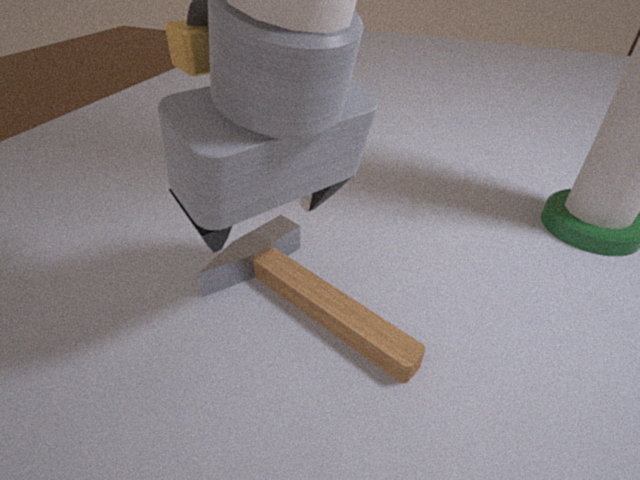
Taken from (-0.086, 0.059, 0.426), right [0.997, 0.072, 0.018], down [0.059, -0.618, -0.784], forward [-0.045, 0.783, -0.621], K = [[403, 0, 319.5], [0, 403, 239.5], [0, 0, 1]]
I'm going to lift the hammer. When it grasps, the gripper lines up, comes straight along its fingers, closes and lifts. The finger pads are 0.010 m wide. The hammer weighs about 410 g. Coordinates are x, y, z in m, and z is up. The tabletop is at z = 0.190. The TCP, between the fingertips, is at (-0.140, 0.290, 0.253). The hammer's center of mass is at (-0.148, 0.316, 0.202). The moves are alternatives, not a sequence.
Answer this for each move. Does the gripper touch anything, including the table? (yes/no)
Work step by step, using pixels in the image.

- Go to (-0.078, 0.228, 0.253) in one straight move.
Path of the gripper's tip: (263, 225) to (349, 292)
Height above the table: 0.063 m to 0.063 m
Nothing is in the way.
Answer: no

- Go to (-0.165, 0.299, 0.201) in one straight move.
Path of the gripper's tip: (263, 225) to (239, 268)
Height above the table: 0.063 m to 0.011 m
After 0.045 m, a finger hits the hammer at (278, 239).
Answer: yes

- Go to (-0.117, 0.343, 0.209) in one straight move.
Path of the gripper's tip: (263, 225) to (303, 231)
Height above the table: 0.063 m to 0.019 m
After 0.064 m, a finger hits the hammer at (260, 250).
Answer: yes
